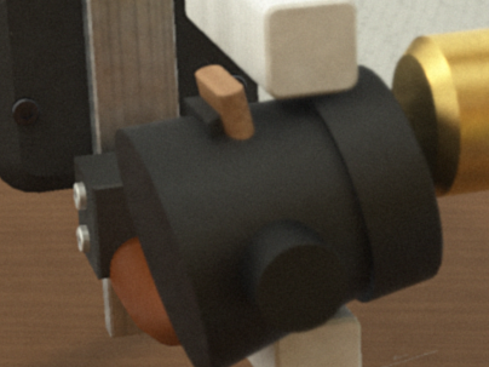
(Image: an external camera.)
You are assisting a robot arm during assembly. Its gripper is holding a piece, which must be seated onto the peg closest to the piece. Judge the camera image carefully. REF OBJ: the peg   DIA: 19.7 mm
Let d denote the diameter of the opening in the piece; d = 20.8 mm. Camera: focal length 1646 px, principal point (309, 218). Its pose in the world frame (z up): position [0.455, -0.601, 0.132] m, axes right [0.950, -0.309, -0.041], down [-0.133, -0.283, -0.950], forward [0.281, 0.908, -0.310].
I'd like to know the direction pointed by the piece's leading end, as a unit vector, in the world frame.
[0.98, 0.02, 0.20]
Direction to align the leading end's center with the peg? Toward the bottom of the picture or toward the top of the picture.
Up
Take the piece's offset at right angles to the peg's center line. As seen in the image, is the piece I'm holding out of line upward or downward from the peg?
downward
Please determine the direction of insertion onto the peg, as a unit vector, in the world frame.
[1.00, 0.00, 0.00]
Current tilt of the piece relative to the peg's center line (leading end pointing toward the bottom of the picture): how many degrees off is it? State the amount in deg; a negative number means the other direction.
-11.6
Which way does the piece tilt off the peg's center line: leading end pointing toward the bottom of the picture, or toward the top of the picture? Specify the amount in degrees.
11.6° up
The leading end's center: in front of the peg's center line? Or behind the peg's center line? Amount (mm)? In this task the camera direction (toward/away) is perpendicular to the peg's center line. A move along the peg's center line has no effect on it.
1.2 mm behind
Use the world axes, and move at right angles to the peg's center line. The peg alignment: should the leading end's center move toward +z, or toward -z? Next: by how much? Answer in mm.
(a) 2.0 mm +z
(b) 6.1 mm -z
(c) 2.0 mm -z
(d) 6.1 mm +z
d
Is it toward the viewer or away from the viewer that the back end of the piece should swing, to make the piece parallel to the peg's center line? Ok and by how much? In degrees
2.6° toward
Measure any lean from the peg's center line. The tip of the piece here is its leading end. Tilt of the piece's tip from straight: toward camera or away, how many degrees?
Toward, 2.6°
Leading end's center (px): (394, 171)
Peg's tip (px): (413, 118)
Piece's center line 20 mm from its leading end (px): (241, 226)
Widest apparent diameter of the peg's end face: 129 px
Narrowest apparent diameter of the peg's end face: 45 px
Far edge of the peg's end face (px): (392, 122)
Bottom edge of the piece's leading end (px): (429, 277)
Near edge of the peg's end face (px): (436, 114)
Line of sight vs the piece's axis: 73.7°
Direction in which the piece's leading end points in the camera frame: [0.92, -0.33, 0.23]
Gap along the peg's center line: 2.9 mm
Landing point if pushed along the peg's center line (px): (416, 168)
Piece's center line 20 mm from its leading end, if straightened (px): (235, 192)
